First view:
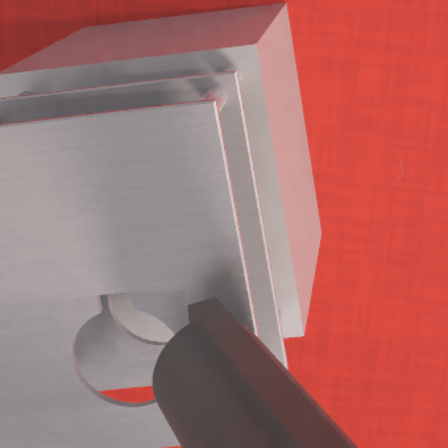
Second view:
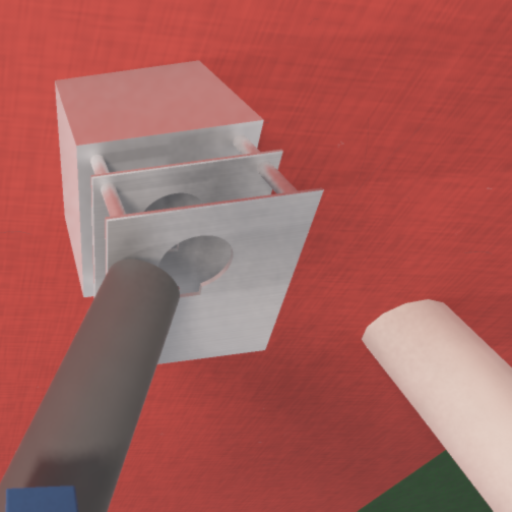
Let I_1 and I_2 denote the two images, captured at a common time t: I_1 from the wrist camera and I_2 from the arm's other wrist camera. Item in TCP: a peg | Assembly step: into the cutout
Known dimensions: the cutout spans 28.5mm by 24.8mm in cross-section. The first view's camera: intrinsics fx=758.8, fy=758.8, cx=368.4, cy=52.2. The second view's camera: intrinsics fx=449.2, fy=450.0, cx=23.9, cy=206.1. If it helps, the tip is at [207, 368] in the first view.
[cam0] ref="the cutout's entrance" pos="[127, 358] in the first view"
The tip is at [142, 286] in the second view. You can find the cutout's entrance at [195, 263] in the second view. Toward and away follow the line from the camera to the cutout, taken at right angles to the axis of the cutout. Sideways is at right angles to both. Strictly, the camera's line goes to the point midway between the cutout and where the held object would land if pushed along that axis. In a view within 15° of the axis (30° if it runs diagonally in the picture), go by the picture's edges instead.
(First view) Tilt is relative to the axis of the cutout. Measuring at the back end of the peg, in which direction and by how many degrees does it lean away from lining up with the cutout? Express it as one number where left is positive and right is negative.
-27°
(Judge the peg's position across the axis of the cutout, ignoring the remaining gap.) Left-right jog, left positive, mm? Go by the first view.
16.5 mm
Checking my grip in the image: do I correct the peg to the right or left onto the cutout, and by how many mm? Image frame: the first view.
Left, 16.5 mm
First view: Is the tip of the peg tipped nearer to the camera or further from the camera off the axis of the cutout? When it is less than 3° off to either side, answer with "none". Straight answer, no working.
further
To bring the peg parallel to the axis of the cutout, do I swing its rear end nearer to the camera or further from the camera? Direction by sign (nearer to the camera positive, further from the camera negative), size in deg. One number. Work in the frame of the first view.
-19
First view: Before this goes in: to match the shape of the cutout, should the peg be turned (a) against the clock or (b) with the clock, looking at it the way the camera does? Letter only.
a
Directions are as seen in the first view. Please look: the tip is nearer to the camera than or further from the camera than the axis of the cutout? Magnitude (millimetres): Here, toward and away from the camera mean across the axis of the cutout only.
nearer, 10.1 mm
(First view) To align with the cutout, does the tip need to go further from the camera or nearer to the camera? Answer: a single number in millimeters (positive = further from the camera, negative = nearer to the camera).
10.1
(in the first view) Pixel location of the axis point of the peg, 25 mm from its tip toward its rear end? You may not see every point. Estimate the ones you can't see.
[253, 432]
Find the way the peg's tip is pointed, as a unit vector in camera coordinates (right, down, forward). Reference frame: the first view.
[-0.52, -0.12, 0.85]
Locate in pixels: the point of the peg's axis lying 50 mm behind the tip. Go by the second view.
[80, 431]
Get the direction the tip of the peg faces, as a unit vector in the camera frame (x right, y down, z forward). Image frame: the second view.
[0.47, -0.60, 0.65]
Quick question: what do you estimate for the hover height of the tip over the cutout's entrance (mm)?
6.5 mm
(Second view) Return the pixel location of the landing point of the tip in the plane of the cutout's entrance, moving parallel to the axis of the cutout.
[136, 271]
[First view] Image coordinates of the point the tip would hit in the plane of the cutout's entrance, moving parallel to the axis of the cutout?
[213, 349]
